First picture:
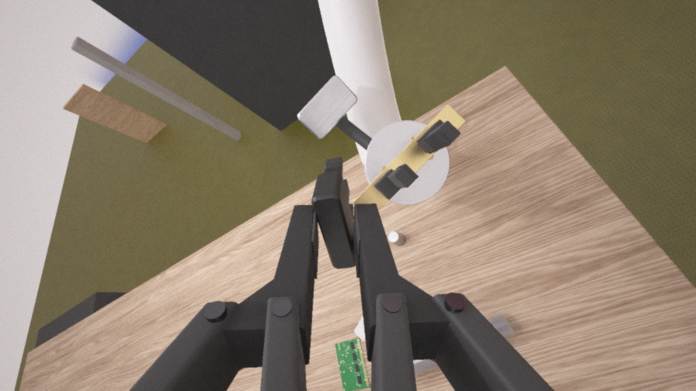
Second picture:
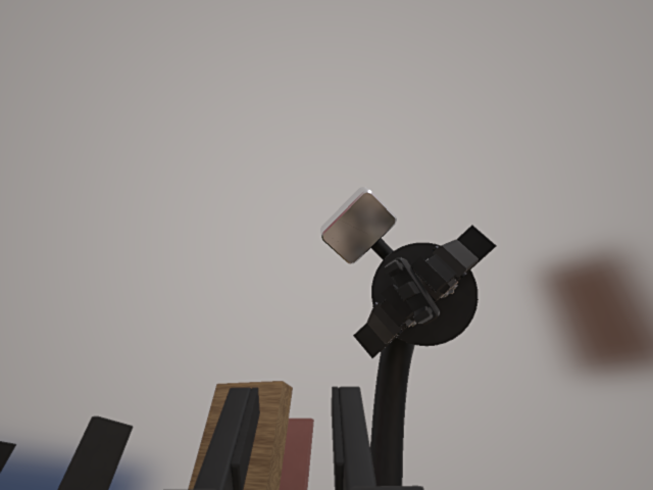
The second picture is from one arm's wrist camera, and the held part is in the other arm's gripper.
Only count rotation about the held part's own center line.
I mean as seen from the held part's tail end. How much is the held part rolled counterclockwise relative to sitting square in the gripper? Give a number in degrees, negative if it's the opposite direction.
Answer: 12
